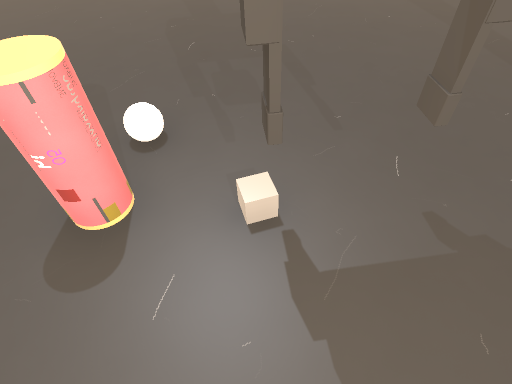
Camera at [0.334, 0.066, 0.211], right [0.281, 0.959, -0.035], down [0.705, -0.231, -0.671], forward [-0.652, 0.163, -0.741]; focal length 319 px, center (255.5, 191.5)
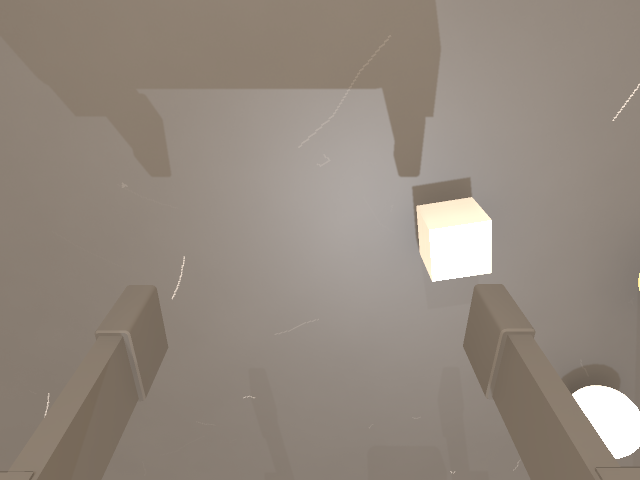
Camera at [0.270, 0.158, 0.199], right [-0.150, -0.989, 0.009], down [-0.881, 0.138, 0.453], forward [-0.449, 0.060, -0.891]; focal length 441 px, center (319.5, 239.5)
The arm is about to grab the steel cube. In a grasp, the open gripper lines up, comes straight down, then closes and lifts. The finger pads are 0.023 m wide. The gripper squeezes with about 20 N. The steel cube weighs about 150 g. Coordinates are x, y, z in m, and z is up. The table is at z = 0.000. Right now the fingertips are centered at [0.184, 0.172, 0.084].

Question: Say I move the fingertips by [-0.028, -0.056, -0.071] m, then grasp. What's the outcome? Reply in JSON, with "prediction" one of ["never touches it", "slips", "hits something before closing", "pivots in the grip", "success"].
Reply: {"prediction": "success"}

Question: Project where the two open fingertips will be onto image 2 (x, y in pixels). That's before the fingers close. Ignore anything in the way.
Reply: [336, 261] and [537, 260]

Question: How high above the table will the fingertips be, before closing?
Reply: 0.013 m

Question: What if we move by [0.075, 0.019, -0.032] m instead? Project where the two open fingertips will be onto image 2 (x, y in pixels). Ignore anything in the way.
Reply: [59, 68] and [374, 69]

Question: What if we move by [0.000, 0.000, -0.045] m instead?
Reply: [197, 250] and [434, 250]
